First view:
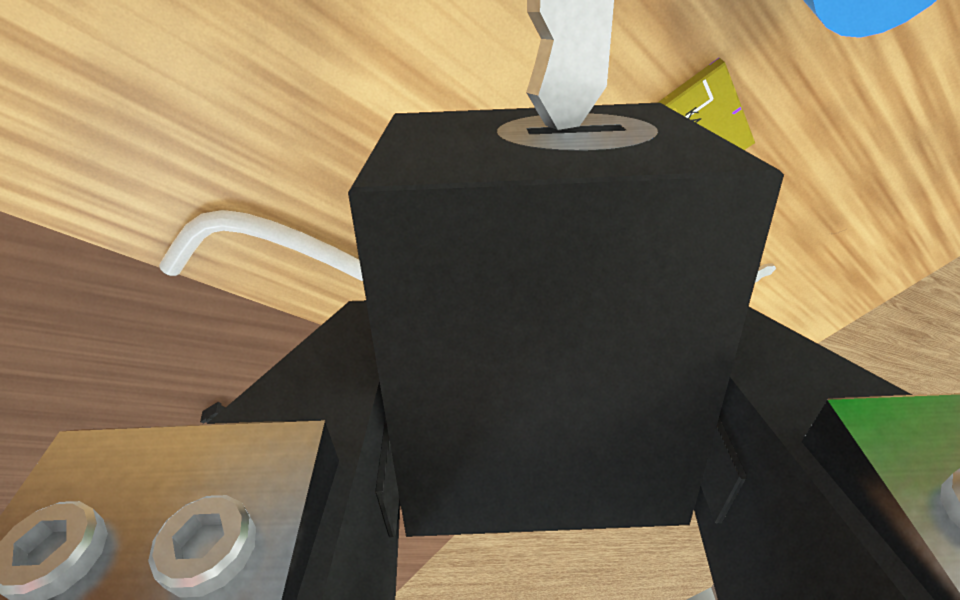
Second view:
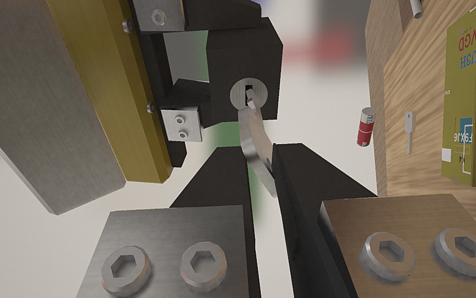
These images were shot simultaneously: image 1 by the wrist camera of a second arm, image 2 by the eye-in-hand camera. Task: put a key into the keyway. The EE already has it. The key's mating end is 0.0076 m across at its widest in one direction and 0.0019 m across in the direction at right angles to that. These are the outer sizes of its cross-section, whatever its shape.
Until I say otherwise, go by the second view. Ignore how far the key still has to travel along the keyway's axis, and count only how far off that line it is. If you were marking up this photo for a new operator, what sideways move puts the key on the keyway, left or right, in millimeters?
Left, 1 mm
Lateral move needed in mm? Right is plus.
-1 mm
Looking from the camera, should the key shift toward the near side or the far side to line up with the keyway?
Far side
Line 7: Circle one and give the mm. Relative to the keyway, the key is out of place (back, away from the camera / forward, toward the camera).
Forward, toward the camera, 1 mm
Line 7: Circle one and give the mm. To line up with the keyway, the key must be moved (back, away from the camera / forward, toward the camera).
Back, away from the camera, 1 mm
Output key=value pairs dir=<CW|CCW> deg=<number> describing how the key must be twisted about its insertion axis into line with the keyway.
dir=CW deg=27
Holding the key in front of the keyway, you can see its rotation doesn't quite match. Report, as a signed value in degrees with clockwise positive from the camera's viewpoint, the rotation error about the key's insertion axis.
-27 degrees
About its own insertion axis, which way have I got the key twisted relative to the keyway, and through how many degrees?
Counterclockwise, through 27 degrees.
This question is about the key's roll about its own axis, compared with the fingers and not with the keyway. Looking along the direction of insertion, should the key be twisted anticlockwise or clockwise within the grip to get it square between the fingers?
clockwise
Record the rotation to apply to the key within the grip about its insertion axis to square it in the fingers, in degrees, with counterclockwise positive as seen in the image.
-27°
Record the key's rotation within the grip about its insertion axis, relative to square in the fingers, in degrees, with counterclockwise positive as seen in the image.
+27°
